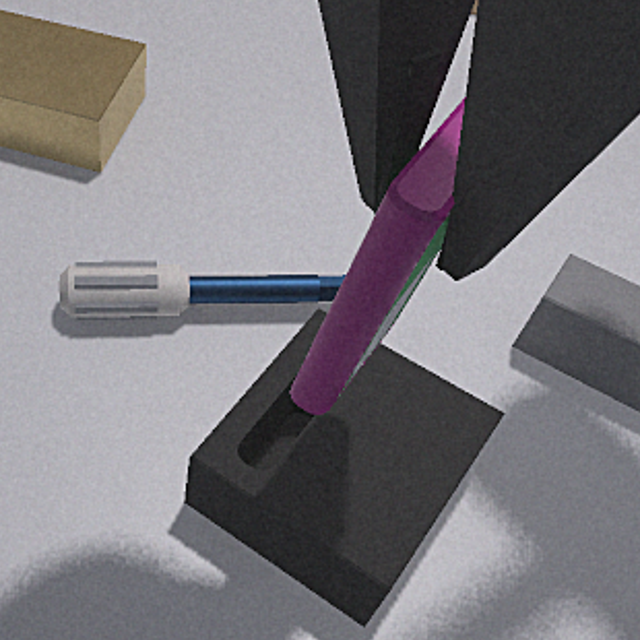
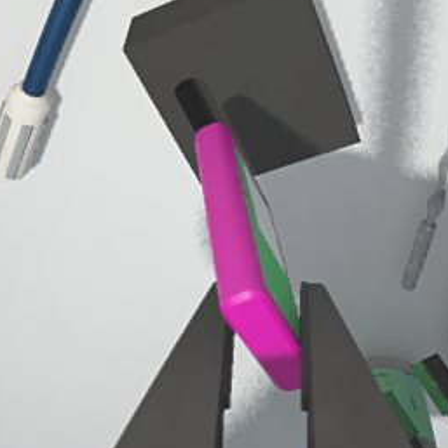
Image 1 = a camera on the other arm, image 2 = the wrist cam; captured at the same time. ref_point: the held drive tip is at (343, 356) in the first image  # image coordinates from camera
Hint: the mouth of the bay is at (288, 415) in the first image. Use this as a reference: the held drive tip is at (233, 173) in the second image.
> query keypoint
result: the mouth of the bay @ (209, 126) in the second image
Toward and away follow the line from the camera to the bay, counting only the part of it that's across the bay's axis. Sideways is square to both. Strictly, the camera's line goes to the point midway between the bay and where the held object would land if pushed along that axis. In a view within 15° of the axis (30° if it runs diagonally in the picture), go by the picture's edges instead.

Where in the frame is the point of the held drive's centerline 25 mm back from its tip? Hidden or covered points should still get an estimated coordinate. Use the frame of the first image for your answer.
(380, 290)

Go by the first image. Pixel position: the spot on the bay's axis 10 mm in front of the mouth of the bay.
(295, 393)

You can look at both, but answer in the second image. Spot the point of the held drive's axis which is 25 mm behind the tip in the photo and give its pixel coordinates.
(245, 229)

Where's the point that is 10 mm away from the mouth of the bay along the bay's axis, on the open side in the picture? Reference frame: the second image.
(209, 143)

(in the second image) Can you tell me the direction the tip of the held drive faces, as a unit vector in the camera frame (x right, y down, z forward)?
[-0.19, -0.73, 0.66]

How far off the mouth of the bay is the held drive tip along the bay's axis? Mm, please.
31.5 mm

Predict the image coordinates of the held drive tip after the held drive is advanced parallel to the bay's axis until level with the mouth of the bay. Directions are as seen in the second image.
(231, 114)

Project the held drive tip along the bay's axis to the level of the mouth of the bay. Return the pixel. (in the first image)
(317, 428)

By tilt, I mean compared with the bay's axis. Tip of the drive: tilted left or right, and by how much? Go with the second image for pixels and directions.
Left by 6°

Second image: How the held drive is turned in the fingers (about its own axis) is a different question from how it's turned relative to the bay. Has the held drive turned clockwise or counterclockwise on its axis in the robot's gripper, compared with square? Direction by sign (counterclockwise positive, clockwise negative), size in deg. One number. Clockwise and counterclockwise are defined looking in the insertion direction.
23

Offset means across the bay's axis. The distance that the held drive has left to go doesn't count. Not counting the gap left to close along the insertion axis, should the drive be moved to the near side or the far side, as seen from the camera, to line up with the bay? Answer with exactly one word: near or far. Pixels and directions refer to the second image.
far

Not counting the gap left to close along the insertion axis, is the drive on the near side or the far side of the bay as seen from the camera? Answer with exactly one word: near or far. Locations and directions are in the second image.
near

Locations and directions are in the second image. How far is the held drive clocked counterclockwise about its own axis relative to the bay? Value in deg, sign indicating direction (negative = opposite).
1

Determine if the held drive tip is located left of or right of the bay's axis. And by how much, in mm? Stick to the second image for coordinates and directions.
7.0 mm right

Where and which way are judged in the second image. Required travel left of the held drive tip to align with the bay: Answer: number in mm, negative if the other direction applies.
7.0

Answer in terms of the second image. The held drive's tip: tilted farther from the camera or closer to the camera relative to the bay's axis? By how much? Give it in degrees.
2° farther

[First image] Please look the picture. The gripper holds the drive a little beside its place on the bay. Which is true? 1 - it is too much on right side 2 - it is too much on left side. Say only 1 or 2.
1

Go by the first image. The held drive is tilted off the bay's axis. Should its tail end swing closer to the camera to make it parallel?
No

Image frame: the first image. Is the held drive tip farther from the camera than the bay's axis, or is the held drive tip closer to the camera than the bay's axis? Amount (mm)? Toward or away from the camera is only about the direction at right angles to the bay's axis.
1.3 mm closer

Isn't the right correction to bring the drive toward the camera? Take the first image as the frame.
No
